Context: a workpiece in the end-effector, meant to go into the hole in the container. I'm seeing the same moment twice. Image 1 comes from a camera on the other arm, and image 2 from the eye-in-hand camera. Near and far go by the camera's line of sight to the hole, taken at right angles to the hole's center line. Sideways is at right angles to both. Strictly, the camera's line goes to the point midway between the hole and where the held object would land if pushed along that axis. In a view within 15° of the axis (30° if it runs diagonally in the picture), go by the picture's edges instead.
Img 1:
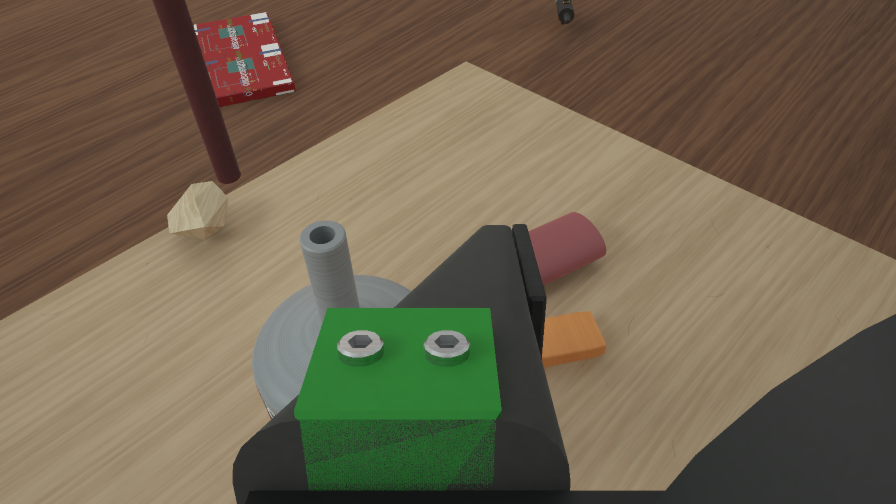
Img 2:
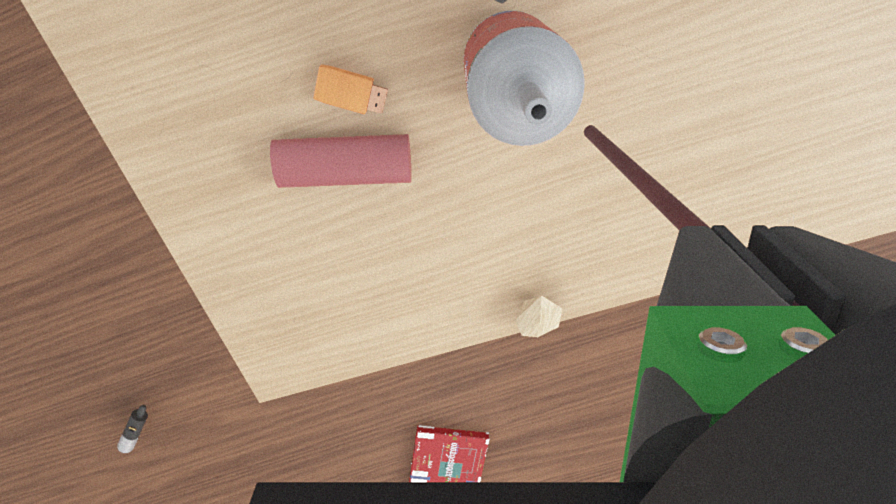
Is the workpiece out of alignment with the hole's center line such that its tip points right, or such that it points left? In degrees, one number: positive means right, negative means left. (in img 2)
-0.2

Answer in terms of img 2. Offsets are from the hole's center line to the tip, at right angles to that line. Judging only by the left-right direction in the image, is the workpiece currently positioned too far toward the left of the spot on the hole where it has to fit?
No

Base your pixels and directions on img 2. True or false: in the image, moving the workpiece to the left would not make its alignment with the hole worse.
True

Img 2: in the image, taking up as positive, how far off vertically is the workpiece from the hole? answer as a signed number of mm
-2 mm

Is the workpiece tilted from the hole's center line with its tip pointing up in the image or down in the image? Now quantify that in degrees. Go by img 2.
Down, 3.6°

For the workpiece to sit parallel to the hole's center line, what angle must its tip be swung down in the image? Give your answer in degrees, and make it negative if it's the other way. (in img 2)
-3.6
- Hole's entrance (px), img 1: (322, 234)
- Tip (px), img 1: (228, 175)
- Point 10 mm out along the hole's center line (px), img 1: (314, 201)
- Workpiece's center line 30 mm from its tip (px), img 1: (181, 36)
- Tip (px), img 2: (590, 131)
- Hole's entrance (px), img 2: (538, 112)
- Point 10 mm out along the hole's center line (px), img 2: (542, 118)
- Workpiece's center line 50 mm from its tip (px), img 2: (630, 169)
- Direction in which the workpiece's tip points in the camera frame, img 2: [0.00, -0.39, 0.92]
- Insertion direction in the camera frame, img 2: [0.00, -0.44, 0.90]
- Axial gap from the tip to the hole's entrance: 2.2 cm
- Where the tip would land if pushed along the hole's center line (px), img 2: (578, 116)
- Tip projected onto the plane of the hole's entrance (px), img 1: (255, 253)
